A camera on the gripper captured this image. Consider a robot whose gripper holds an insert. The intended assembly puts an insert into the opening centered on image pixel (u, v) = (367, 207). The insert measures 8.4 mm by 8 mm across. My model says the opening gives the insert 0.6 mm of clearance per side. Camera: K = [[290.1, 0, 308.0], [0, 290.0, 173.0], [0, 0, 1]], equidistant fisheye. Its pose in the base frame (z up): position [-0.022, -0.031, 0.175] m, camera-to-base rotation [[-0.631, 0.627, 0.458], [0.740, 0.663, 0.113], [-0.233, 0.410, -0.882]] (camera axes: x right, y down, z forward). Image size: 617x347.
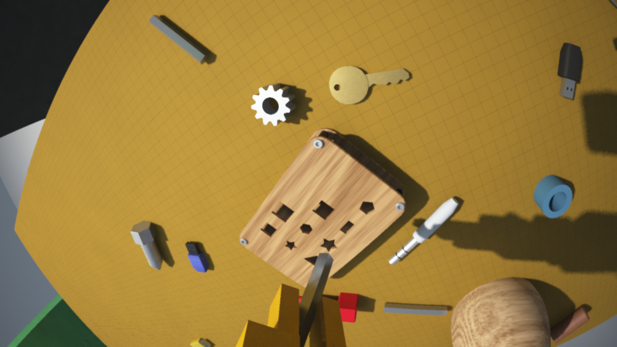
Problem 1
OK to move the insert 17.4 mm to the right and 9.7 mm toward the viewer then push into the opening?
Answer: No. Tilt the insert's rear end 2.7 degrees to the right and 4.0 degrees toward the viewer, pivoting on its tip. Roll it 12.3 degrees clockwise, as seen from its rear end. Then make that move, and push it straight in.
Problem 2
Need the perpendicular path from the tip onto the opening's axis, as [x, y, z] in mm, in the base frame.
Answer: [-18.0, 8.6, 0.0]
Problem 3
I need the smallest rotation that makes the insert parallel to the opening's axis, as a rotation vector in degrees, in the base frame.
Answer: [0, -5, 0]
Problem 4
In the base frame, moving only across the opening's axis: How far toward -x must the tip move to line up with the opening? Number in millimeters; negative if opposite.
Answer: 18.0
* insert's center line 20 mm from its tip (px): [315, 286]
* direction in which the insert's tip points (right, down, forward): [0.28, -0.46, 0.84]
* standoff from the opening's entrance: 41.9 mm
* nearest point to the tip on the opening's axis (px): [362, 250]
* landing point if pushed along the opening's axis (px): [337, 215]
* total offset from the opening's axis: 19.9 mm
